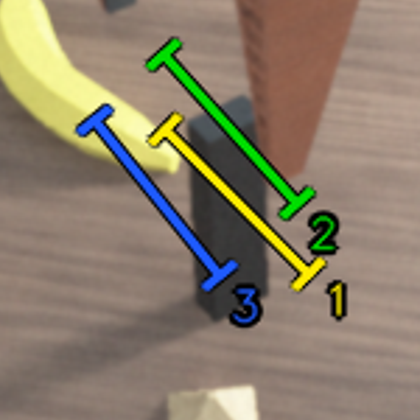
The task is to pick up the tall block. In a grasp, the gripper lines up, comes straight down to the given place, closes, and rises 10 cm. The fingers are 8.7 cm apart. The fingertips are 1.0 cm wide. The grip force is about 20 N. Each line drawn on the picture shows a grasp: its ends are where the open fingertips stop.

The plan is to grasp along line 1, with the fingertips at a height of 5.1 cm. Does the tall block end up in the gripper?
Yes
